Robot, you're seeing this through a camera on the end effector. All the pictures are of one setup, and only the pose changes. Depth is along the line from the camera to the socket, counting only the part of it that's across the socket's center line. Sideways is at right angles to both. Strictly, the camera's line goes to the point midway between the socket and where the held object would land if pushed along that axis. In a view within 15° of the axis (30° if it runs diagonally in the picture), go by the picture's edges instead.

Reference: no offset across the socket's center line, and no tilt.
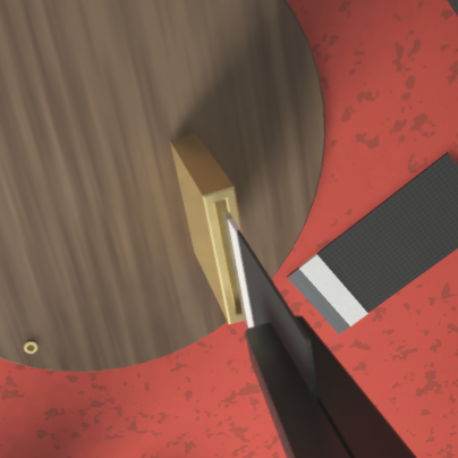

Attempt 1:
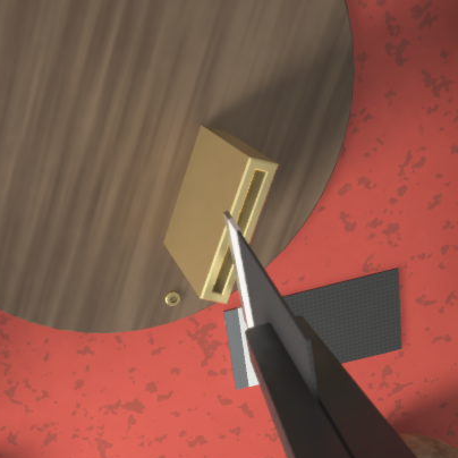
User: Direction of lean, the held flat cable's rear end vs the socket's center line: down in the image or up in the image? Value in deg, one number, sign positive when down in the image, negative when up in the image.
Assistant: 6
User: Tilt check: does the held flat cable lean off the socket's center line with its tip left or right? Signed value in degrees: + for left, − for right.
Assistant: -2
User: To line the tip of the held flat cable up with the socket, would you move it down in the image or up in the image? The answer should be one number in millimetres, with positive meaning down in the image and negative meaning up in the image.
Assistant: -5.6

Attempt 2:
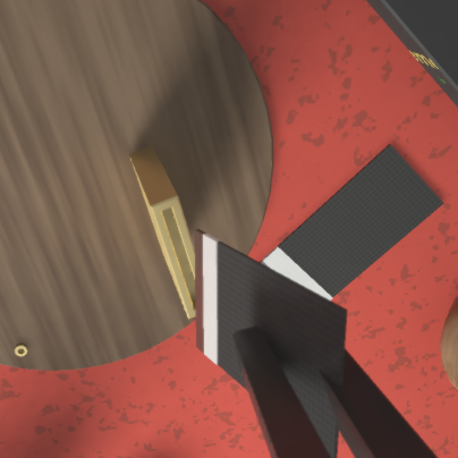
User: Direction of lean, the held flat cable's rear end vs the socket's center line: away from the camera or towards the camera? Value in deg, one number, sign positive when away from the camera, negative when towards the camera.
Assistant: -2
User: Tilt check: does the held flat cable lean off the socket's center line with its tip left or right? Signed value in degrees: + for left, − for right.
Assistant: 15
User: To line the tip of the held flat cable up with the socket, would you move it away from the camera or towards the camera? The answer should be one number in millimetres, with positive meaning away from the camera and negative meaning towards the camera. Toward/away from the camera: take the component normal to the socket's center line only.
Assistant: 3.0

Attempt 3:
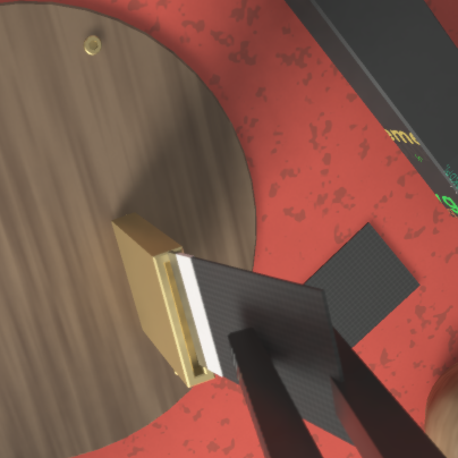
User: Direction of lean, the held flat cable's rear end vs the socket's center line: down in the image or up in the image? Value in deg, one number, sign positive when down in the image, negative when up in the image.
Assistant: -6
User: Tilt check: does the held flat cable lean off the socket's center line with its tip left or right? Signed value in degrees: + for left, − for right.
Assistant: 9
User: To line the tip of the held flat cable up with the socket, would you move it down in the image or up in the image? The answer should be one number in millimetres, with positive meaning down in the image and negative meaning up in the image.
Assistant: 2.9
